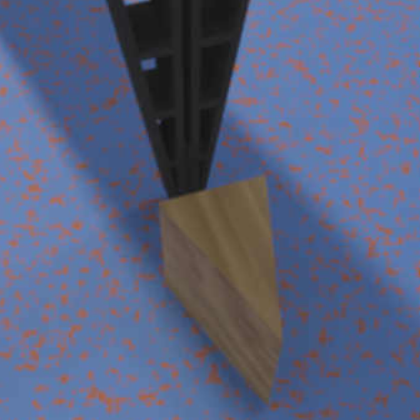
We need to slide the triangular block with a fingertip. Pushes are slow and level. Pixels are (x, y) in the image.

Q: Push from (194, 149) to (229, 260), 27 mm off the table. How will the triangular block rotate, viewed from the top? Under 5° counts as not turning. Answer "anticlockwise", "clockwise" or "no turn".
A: no turn
